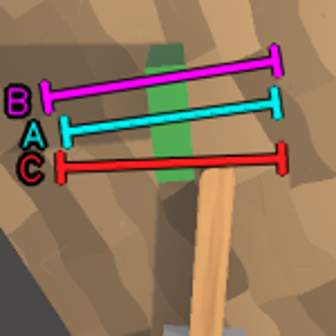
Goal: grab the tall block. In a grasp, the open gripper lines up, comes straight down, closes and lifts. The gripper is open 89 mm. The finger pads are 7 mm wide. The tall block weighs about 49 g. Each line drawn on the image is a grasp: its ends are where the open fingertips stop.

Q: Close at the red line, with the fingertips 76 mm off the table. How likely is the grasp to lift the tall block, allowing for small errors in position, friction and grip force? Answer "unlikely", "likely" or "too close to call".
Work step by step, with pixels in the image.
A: Open fingertips: [60, 167] and [281, 158]
Way in: clear.
Between the pads: nothing. They close 5 mm short of it.
Answer: unlikely
